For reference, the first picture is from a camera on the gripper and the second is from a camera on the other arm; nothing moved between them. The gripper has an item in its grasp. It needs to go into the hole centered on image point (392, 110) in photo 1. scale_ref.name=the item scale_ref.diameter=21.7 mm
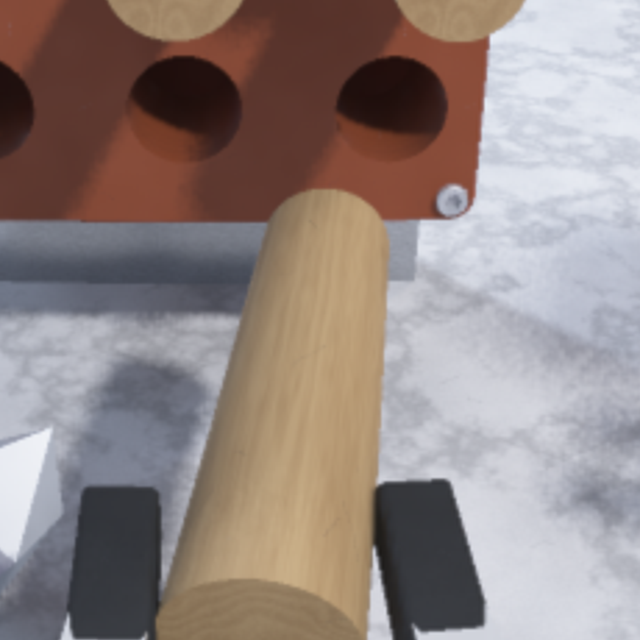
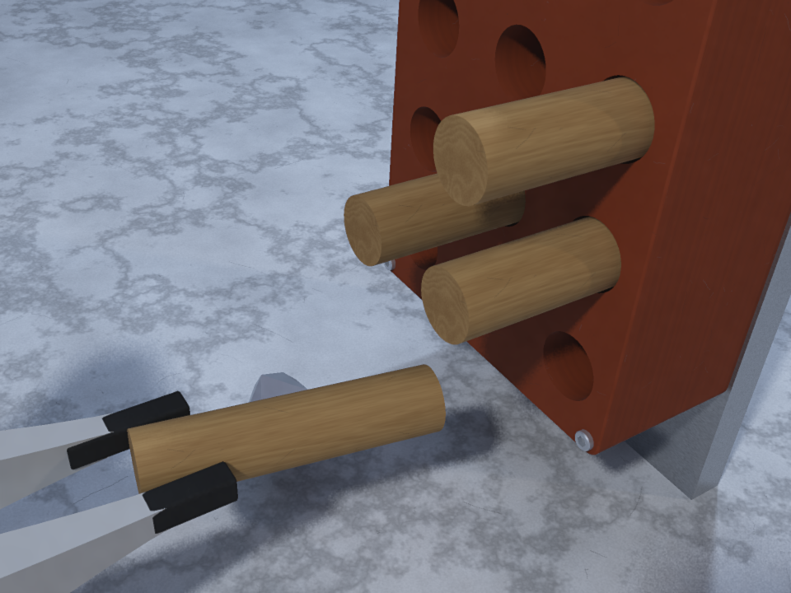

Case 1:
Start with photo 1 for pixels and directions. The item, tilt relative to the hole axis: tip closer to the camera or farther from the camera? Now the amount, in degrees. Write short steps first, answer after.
Tip at (326, 245)
50 mm back along its center line: (298, 418)
If it were straight, that would be at (363, 424)
The difference has a component of 20.4 px closer to the camera
At about 5.92 px/mm, that's 20.4 / 5.92 = 3.4 mm
Its tail end leans asin(3.4 / 50) = 4° that way, so its tip points farther from the camera
=> 4° farther
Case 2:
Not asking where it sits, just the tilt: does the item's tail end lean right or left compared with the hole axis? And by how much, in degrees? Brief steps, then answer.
Tip at (326, 245)
50 mm back along its center line: (298, 418)
If it were straight, that would be at (363, 424)
The difference has a component of 59.9 px left
At about 7.58 px/mm, that's 59.9 / 7.58 = 7.9 mm
Its tail end leans asin(7.9 / 50) = 9° that way, so its tip points right
=> 9° left
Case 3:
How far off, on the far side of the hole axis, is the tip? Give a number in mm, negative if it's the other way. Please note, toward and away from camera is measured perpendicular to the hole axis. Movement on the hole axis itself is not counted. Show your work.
Photo 1: tip at (326, 245), hole at (392, 110)
Photo 2: tip at (430, 397), hole at (567, 366)
Let g be the gap along the axis, d the offset away from photo 1's camera, and s the offset to the right in photo 1
s ≈ -19.2 mm
In photo 1 it looks 17.0 mm out along the axis: 0.4 g + 0.91 d + 0.1 s = 17.0
In photo 2 it looks 43.2 mm out along the axis: 0.81 g + 0.31 d - 0.5 s = 43.2
Solving: g = 40.3 mm, d = 3.1 mm
=> 3.1
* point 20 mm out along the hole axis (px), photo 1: (408, 148)
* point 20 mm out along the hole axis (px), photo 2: (518, 386)
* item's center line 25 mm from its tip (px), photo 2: (356, 415)
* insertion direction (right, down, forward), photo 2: [0.84, -0.28, 0.46]
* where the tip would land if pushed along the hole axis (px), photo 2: (529, 358)
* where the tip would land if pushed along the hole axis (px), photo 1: (306, 152)
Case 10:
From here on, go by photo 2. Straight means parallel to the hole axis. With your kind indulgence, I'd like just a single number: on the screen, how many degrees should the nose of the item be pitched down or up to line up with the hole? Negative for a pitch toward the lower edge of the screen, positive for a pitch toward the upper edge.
+8°
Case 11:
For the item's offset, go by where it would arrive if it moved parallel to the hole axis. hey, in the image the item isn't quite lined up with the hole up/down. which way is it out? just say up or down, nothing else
up
